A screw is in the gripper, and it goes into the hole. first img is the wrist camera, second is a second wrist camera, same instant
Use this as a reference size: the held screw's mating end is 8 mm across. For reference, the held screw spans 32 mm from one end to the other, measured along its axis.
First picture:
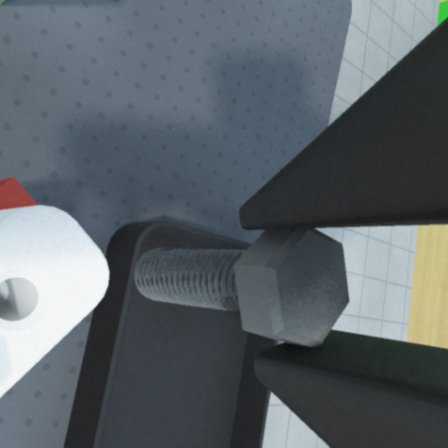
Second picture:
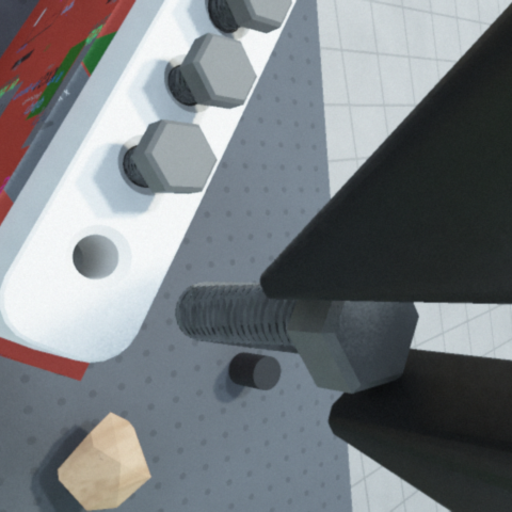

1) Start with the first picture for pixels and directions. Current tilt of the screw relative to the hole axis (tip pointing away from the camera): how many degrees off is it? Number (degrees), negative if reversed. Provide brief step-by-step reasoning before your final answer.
If it were straight, the screw would be seen about 31° from end-on
It's seen about 31° from end-on
Its rear end leans 31 - 31 = 0°
Final answer: 0

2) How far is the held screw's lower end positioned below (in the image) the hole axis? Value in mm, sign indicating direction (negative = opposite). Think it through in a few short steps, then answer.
Tip at [157, 273], hole at [18, 299]
Gap along the axis ≈ 39.1 mm
Pushed straight in, it lands at [50, 266]
Its miss has a component of 37.0 px toward the top of the picture
Scale that way ≈ 5.24 px/mm
Offset = 37.0 / 5.24 = 7.1 mm
Final answer: -7.1

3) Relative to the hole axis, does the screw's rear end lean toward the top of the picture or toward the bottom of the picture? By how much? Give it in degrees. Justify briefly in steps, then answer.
Tip at [157, 273]
30 mm back along its center line: [300, 285]
If it were straight, that would be at [302, 283]
The difference has a component of 2.0 px toward the bottom of the picture
At about 8.96 px/mm, that's 2.0 / 8.96 = 0.2 mm
Its rear end leans asin(0.2 / 30) = 0° that way
Final answer: 0°

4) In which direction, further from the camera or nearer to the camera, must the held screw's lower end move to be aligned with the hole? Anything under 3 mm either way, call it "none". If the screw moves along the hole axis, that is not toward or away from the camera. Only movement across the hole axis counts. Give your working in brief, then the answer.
The first picture: tip at [157, 273], hole at [18, 299]
The second picture: tip at [200, 311], hole at [100, 257]
Let g be the gap along the axis, d the offset away from the first picture's camera, and s the offset downward in the first picture
s ≈ -7.1 mm
In the first picture it looks 16.6 mm out along the axis: 0.33 g + 0.94 d + 0.09 s = 16.6
In the second picture it looks 12.0 mm out along the axis: 0.38 g - 0.91 d - 0.15 s = 12.0
Solving: g = 39.5 mm, d = 4.5 mm
Final answer: Nearer
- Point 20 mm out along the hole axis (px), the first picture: [63, 308]
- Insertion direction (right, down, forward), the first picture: [-0.76, 0.02, 0.65]
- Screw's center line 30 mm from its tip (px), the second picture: [363, 322]
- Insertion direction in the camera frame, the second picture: [-0.74, 0.01, 0.67]
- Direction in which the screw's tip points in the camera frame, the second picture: [-0.75, 0.02, 0.66]
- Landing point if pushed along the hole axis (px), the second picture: [83, 300]

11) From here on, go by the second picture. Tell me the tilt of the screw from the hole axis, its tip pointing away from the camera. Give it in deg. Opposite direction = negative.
0

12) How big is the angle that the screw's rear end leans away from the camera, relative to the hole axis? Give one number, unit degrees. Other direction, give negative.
0
